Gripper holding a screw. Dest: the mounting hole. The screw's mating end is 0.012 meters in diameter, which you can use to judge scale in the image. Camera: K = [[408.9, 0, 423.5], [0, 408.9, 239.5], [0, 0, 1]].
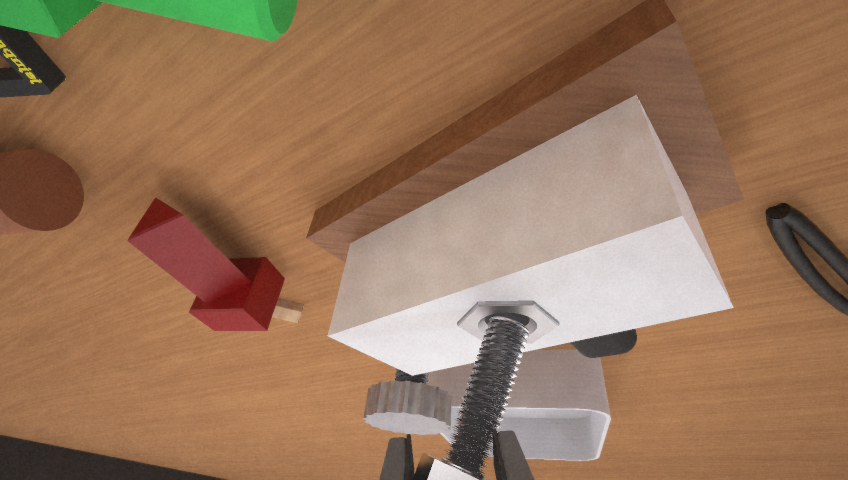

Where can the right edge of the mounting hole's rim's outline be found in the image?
[530, 326]
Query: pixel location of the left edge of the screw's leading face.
[490, 318]
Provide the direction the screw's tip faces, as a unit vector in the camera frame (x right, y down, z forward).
[0.38, -0.83, 0.41]
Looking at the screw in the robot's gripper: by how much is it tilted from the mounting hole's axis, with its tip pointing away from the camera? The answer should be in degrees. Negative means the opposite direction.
-7
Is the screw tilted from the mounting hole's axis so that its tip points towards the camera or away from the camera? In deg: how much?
towards, 7°
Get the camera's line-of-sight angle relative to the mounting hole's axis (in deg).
64°
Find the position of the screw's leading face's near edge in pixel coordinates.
[508, 317]
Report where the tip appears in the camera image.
[509, 324]
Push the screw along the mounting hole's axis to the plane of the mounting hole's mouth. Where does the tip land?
[509, 318]
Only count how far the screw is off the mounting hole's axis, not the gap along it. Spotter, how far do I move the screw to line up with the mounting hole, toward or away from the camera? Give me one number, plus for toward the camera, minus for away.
-5.1 mm
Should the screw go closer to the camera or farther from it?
Farther
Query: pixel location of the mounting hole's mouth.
[507, 326]
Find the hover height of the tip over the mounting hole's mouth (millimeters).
2.0 mm
